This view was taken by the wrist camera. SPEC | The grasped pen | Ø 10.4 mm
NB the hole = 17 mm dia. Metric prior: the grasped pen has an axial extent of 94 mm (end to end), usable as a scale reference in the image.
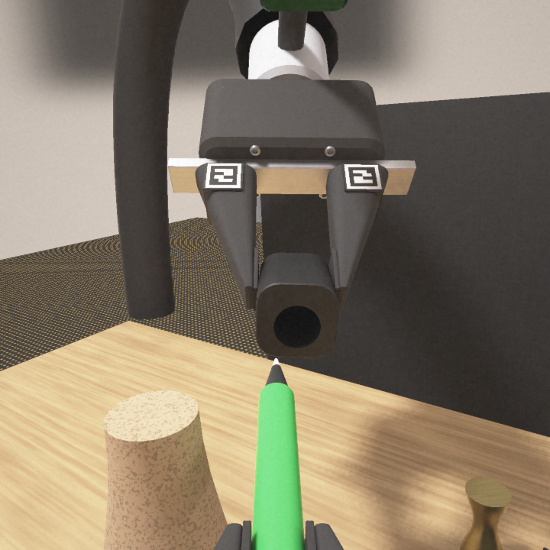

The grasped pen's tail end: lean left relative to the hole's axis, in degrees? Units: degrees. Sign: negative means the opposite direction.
-1
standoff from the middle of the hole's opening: 14 mm
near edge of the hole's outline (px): (296, 305)
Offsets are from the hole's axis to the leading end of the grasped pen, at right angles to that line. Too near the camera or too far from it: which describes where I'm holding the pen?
Too far from it.
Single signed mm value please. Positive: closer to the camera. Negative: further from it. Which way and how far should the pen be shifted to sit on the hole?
5
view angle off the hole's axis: 26°
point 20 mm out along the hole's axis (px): (299, 354)
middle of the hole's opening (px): (297, 327)
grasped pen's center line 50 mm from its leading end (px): (277, 463)
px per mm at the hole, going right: 2.8
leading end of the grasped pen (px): (276, 359)
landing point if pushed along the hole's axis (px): (276, 341)
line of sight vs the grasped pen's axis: 29°
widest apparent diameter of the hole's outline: 47 px
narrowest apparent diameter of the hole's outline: 42 px
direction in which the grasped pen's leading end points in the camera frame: [0.00, -0.33, 0.94]
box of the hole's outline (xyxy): [273, 305, 320, 348]
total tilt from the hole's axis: 1°
